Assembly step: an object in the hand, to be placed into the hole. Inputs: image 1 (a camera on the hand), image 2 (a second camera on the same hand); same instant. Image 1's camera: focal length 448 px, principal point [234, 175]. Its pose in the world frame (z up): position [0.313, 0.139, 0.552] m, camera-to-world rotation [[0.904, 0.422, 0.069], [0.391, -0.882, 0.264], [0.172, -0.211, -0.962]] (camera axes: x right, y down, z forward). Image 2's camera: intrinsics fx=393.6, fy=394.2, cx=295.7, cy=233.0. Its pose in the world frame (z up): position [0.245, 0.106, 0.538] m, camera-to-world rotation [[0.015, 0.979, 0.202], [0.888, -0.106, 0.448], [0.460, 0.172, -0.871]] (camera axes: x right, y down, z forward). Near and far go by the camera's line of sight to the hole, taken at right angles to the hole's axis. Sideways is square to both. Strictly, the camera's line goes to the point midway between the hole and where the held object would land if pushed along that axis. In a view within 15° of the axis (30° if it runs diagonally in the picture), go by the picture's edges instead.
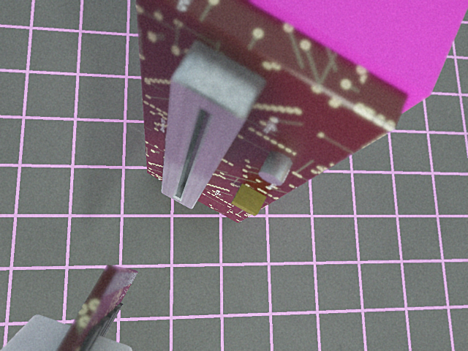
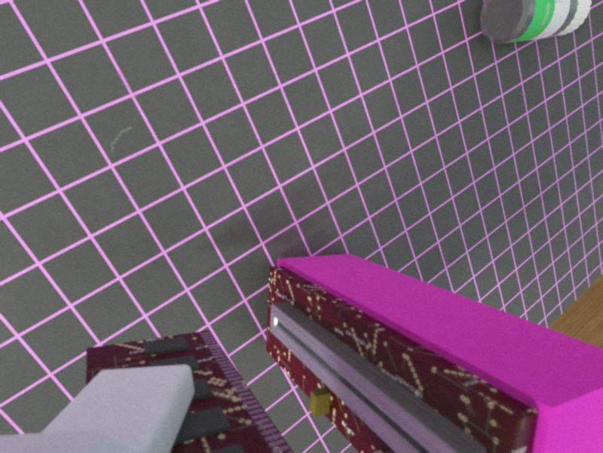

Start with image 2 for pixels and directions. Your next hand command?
It's lined up and straight, so guide it straight in.

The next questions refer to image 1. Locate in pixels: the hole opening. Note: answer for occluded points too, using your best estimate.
[185, 171]

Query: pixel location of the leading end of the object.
[129, 269]

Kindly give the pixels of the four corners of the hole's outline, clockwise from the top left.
[197, 111], [208, 118], [179, 199], [174, 196]

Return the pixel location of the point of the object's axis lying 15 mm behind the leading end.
[92, 333]

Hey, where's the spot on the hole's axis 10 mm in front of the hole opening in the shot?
[164, 207]

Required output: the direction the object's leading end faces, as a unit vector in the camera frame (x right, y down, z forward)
[0.46, -0.85, 0.27]

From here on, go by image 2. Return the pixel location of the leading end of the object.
[250, 392]

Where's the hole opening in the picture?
[332, 372]

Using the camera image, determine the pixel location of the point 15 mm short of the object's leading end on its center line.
[193, 405]

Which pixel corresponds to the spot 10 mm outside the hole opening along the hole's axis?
[302, 379]

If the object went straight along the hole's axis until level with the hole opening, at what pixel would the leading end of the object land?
[332, 372]

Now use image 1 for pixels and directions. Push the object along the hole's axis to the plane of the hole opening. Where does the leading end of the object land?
[185, 171]

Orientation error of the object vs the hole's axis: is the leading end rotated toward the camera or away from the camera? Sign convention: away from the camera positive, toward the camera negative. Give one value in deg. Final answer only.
0

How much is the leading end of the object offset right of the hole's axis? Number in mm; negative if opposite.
0.0
